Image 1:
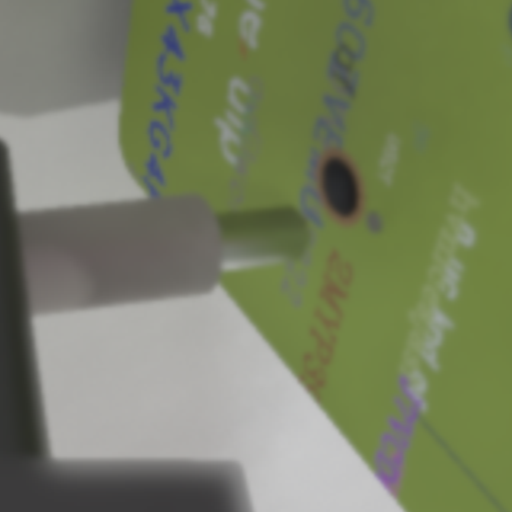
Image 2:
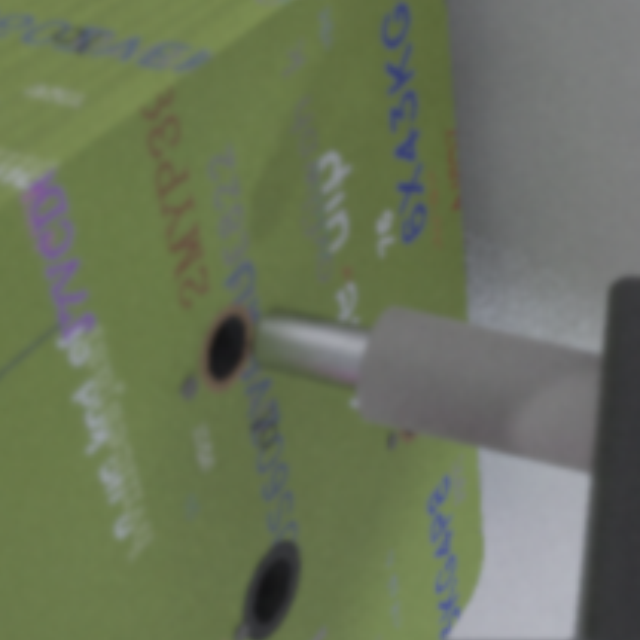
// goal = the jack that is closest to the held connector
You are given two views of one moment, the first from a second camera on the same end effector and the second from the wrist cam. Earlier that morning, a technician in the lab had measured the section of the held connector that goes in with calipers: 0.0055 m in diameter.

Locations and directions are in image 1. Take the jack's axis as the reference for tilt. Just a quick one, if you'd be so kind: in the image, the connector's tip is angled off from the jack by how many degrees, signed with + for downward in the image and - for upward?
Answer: +6°
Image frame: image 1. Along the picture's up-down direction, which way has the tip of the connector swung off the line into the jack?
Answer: Downward
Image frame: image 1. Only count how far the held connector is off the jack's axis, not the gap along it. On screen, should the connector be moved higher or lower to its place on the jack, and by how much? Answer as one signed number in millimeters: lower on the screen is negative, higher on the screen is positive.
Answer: +3.4 mm
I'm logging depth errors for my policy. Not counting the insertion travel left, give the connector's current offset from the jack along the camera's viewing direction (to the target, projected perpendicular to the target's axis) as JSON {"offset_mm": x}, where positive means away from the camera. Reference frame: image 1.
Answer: {"offset_mm": 1.5}
